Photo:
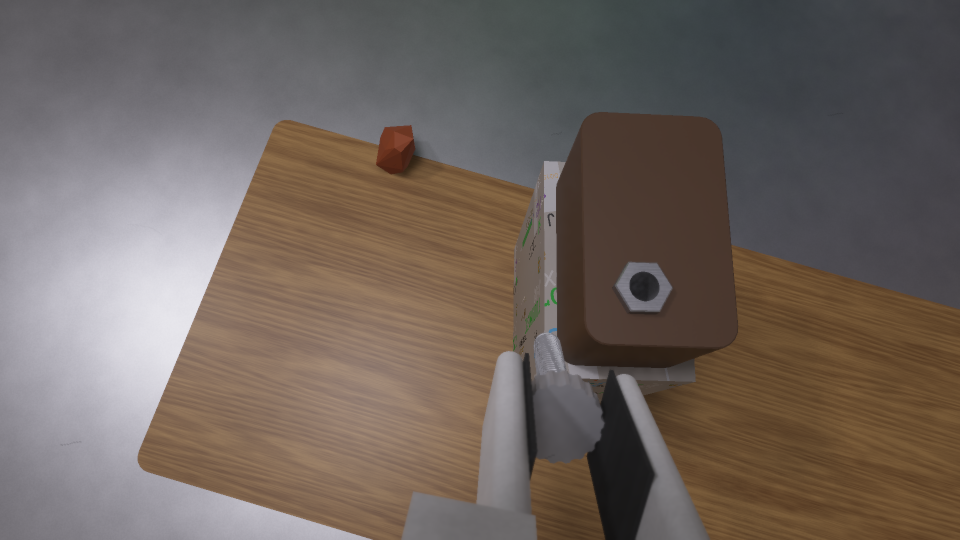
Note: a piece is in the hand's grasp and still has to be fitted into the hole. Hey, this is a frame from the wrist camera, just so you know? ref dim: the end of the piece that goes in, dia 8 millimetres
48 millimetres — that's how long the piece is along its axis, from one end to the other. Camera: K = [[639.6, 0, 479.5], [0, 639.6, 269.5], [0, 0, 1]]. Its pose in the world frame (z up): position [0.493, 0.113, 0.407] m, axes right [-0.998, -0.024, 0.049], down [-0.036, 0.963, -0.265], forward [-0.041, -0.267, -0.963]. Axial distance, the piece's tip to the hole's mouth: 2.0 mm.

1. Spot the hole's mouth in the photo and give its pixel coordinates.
[644, 286]

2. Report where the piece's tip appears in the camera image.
[546, 344]

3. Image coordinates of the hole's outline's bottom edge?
[645, 301]

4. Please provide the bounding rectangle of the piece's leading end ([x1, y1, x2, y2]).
[533, 332, 560, 356]

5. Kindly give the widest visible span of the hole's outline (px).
31 px

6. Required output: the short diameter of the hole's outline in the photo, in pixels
29 px

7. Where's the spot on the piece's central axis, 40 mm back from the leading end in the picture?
[557, 406]

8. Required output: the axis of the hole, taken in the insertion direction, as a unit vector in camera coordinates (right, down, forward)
[-0.05, 0.27, 0.96]

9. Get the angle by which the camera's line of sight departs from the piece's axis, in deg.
21.2°

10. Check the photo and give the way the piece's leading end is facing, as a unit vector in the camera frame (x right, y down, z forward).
[0.04, -0.25, 0.97]

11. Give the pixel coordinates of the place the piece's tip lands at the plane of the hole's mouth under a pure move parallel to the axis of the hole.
[545, 345]

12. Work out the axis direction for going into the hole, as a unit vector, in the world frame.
[0.00, 0.00, -1.00]

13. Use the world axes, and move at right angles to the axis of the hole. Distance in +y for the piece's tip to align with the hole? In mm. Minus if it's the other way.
-19

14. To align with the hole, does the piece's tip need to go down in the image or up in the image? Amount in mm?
Up, 18 mm

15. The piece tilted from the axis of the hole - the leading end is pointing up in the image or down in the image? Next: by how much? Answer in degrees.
Up, 29.7°

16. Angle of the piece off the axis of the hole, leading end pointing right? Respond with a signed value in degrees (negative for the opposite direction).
4.9

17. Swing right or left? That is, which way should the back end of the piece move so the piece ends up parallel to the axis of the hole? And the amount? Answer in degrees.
Right, 4.9°

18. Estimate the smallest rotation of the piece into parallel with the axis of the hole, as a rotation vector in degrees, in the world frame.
[30, -4, 0]

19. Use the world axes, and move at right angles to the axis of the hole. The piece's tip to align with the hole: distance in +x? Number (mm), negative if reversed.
-30

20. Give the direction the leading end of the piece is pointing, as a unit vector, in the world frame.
[-0.07, -0.50, -0.86]

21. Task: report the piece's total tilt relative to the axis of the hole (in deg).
30.2°
